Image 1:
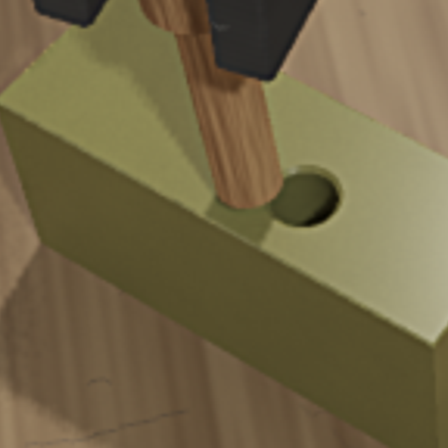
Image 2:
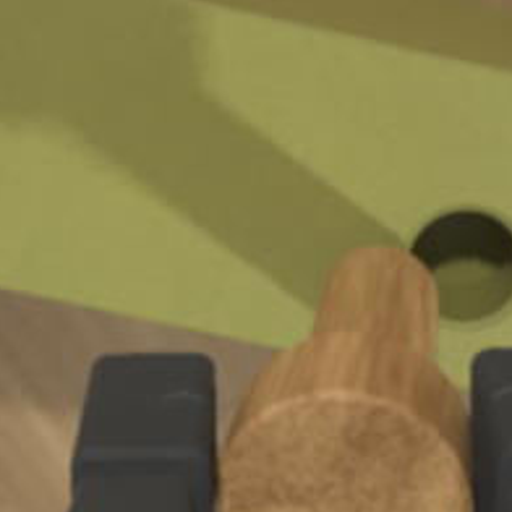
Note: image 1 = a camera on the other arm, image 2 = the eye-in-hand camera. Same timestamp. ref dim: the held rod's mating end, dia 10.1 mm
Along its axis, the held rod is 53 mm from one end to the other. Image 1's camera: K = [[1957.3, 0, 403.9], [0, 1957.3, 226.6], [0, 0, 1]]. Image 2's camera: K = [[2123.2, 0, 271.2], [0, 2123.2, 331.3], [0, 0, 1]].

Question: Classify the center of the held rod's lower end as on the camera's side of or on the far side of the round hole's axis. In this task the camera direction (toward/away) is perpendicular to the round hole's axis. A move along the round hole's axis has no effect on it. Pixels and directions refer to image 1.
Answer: far side

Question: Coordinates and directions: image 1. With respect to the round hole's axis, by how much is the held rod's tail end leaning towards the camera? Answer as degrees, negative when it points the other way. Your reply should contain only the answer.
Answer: -4

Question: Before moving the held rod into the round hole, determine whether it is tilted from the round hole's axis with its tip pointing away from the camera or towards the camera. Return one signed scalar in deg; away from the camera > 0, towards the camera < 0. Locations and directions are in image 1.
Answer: -4

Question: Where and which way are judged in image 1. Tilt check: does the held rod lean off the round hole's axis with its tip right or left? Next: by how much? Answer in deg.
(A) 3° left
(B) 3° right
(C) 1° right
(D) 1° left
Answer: B

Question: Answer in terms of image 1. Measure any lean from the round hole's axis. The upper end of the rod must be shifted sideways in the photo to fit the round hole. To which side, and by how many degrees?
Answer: Right, 3°
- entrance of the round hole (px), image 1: (303, 196)
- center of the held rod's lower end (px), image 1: (249, 182)
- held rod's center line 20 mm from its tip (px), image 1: (226, 89)
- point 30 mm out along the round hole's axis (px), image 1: (286, 64)
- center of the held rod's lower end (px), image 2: (380, 301)
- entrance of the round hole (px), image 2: (465, 269)
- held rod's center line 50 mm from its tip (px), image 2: (342, 501)
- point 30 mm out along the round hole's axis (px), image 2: (491, 379)
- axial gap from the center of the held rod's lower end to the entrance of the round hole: 3 mm
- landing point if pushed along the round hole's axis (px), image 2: (379, 292)
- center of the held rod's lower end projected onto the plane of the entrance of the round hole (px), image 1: (251, 193)

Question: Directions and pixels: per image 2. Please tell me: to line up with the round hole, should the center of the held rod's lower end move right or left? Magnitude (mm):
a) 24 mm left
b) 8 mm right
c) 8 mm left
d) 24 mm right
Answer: b

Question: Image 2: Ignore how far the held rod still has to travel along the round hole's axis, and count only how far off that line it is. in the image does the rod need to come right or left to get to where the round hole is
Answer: right
